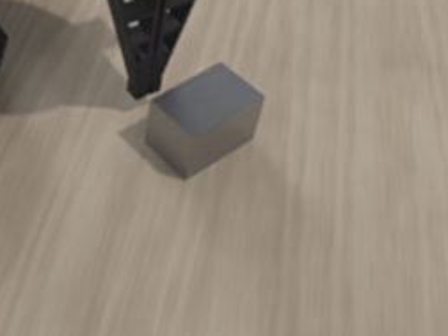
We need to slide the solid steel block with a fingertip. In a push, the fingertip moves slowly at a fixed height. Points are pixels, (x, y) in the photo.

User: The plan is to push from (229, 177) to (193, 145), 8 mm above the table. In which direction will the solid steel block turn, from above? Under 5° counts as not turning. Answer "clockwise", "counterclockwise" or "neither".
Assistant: clockwise
